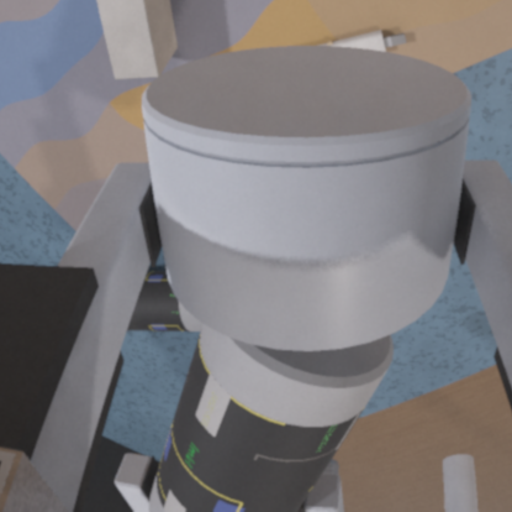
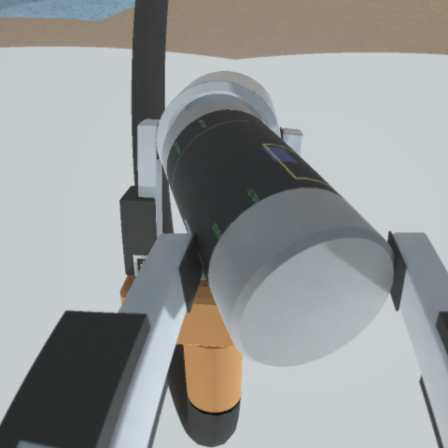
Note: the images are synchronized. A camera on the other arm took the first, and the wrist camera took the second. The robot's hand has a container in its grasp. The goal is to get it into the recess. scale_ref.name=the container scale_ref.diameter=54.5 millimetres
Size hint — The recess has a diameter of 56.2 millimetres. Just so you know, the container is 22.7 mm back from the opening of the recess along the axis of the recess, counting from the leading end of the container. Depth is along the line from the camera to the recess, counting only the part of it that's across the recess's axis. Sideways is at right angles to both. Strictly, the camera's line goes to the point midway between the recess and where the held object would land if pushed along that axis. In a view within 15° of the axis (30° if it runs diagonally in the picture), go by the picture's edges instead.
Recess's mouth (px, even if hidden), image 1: x=307, y=252
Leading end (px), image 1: x=308, y=312
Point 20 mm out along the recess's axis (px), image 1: x=308, y=312
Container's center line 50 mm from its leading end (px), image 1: x=257, y=423
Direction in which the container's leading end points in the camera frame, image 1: [0.35, -0.87, -0.34]
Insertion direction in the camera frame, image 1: [0.00, -0.90, -0.44]
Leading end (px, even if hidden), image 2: x=214, y=150
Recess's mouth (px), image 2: x=217, y=142
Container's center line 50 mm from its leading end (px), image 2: x=245, y=197
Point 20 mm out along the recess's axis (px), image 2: x=214, y=154
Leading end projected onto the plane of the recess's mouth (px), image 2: x=218, y=137
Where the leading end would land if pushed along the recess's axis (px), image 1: x=308, y=246

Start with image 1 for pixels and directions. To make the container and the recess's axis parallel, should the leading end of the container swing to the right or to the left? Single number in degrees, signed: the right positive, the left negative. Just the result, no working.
-21

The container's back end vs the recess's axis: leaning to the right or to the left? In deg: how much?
Left, 21 deg

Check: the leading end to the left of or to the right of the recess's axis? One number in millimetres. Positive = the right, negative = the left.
0.1

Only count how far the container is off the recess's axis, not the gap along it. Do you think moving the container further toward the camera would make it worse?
No

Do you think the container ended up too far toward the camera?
No

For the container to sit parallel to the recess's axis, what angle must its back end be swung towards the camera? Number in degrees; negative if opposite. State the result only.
-4

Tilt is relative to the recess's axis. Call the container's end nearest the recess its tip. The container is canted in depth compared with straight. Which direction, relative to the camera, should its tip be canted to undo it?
Toward the camera
